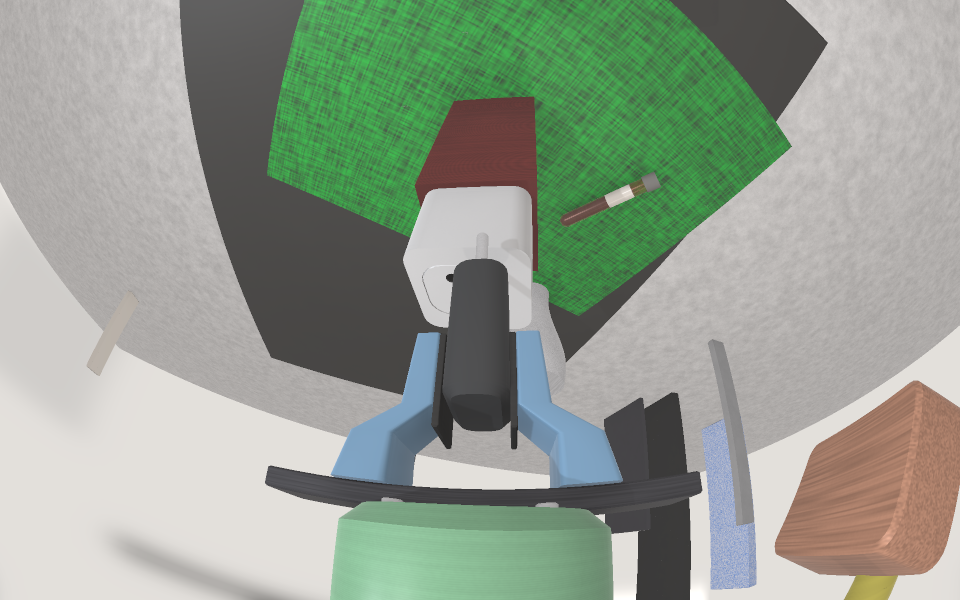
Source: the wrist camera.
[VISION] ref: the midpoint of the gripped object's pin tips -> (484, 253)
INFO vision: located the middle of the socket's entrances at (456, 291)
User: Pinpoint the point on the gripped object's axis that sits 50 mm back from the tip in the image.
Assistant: (480, 367)
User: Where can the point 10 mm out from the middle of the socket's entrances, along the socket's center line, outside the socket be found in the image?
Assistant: (452, 308)
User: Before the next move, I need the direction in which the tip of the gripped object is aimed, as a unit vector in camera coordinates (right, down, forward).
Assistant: [0.03, -0.78, 0.62]
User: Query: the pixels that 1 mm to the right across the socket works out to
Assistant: 2.1
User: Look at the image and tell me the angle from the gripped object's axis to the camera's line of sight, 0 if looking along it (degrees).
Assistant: 44.3 deg
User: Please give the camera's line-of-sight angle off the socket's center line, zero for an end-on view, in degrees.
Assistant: 51.5 deg
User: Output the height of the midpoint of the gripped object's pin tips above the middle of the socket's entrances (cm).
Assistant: 0.4 cm
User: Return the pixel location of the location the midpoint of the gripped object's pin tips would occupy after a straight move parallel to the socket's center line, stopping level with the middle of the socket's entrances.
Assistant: (485, 246)
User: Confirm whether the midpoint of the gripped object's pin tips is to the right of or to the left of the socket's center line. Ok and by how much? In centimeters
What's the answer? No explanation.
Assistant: right, 0.9 cm
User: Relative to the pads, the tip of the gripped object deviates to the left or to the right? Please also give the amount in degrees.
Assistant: 0.0 deg
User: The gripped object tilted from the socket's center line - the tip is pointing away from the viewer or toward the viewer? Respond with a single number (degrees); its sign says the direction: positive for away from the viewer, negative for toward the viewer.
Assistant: 1.0
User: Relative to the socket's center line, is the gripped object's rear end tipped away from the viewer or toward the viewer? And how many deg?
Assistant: toward, 1.0 deg
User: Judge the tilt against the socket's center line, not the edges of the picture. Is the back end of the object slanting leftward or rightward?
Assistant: It slants rightward.
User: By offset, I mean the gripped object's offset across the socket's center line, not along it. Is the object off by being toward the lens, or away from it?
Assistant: Toward the lens, 32 mm.
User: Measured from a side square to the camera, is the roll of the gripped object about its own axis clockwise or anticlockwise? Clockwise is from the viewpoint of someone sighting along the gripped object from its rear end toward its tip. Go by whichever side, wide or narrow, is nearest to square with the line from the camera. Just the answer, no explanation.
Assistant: anticlockwise
